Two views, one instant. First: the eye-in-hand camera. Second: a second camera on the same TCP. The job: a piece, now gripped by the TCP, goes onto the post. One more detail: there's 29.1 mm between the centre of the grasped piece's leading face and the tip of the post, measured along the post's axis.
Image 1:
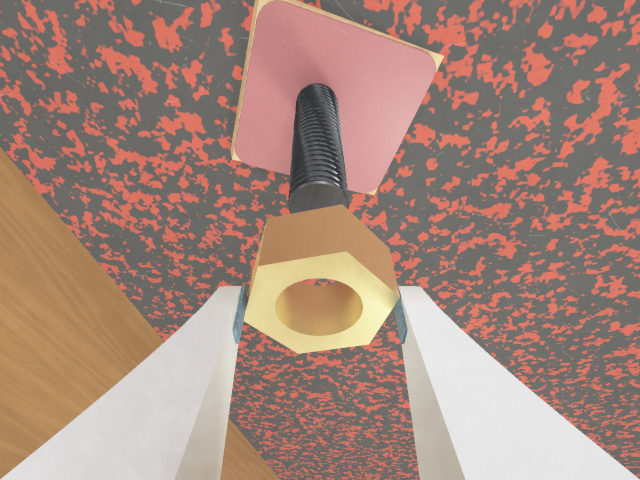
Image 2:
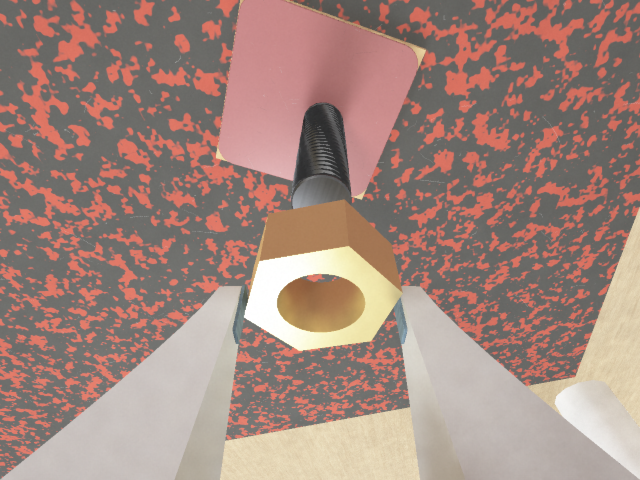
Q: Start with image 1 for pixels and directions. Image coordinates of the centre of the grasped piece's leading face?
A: (319, 259)

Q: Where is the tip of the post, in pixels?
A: (318, 207)

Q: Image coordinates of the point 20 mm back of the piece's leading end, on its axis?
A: (319, 308)

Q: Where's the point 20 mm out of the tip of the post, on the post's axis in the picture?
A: (319, 243)

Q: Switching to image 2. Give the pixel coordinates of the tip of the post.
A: (321, 203)

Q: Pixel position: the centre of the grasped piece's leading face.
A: (320, 255)

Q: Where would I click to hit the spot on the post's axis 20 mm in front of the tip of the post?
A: (320, 233)

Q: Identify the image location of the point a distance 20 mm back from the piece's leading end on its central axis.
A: (320, 304)

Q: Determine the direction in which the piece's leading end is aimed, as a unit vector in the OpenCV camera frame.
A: [0.00, -0.63, 0.77]

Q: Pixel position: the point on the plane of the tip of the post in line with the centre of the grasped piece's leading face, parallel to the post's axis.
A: (321, 208)

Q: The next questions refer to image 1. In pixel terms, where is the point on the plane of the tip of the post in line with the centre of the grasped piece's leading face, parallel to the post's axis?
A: (318, 203)

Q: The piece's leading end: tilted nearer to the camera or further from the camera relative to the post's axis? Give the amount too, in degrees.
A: Further, 4°

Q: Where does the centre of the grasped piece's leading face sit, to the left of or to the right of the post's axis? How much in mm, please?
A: Left, 0.2 mm

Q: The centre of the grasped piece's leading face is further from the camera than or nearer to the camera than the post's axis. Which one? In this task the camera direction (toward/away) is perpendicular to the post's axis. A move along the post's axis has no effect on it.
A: Nearer

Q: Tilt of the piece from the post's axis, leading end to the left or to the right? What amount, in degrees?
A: Right, 1°

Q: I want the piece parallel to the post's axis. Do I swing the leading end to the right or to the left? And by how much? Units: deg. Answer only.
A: Left, 1°
